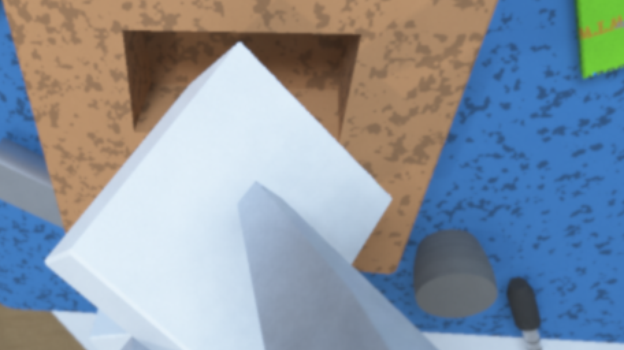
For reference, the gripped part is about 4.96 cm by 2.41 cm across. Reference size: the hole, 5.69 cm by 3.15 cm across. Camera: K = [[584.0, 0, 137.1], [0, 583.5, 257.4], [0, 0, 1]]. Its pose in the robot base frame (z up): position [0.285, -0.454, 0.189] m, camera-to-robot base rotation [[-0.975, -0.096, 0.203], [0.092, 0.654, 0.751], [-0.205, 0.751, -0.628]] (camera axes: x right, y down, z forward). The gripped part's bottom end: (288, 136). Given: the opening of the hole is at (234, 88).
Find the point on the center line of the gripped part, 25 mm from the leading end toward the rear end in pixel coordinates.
(232, 214)
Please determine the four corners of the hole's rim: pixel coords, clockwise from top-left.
(122, 29), (361, 33), (338, 143), (134, 132)
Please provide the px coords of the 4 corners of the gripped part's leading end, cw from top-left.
(195, 83), (241, 43), (389, 195), (325, 211)
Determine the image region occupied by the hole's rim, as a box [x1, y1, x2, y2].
[122, 29, 361, 143]
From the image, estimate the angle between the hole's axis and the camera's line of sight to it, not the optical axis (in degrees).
33
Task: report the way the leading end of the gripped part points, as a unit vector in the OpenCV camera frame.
[0.58, -0.76, 0.29]
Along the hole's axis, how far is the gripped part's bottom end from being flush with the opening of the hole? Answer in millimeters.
18 mm
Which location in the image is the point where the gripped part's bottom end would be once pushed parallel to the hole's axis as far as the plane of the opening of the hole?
(291, 94)
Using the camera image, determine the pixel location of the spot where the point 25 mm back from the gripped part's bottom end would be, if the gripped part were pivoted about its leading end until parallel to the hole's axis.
(283, 210)
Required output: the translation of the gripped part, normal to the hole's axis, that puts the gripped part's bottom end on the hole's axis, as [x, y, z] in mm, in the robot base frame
[14.4, -1.1, 0.0]
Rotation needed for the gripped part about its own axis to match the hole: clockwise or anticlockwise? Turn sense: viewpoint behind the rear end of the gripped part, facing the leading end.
Anticlockwise
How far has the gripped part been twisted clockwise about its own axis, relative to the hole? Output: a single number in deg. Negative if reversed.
38
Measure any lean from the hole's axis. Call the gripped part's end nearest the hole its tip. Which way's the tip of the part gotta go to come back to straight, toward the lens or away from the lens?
Away
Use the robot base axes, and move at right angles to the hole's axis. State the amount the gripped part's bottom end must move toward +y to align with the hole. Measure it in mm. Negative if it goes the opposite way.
-1
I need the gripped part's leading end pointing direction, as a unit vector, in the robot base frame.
[-0.44, -0.23, -0.87]
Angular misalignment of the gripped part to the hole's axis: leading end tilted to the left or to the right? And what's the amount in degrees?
25° right
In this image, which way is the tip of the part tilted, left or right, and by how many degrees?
Right, 25 degrees
